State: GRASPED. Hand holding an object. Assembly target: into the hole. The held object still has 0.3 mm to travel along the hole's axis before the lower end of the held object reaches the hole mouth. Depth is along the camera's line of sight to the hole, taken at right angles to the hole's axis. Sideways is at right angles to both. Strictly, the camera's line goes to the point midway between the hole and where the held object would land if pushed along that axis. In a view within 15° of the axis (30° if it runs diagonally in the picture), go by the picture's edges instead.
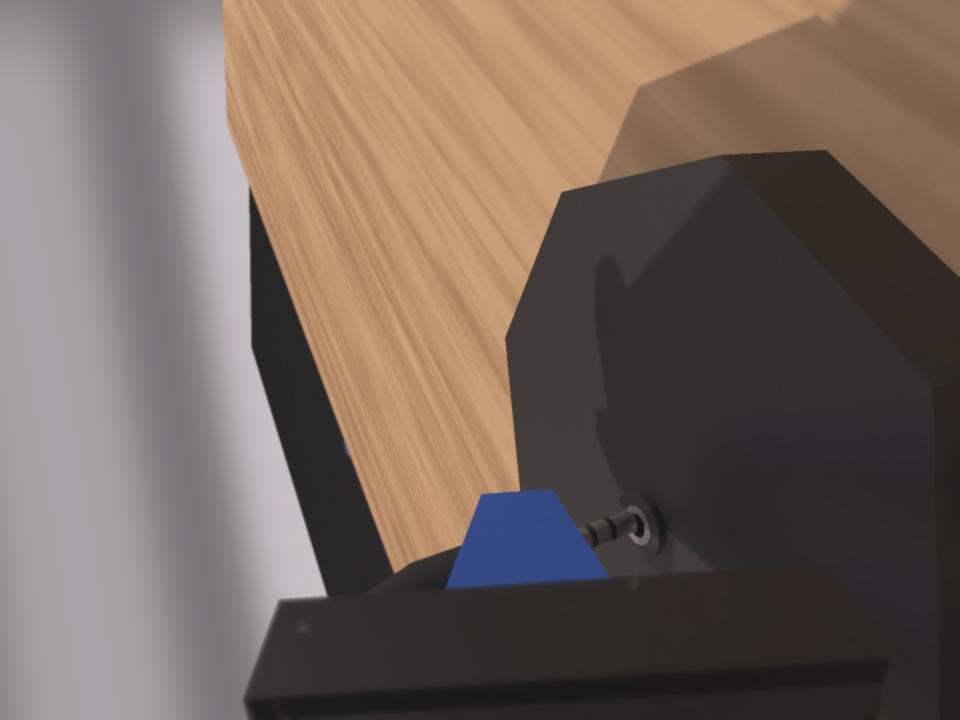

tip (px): (633, 520)
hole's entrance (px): (637, 525)
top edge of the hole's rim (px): (633, 513)
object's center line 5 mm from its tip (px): (606, 530)
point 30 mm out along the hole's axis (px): (464, 577)
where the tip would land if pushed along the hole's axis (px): (634, 520)
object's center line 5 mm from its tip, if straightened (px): (607, 528)
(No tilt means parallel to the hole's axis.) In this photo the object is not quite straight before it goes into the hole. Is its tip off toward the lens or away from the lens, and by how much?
Toward the lens, 4°
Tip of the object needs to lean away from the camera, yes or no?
Yes
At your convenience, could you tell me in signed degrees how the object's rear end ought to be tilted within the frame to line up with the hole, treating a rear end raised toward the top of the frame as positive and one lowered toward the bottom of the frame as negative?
+3°
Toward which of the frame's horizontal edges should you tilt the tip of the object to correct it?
Toward the bottom edge
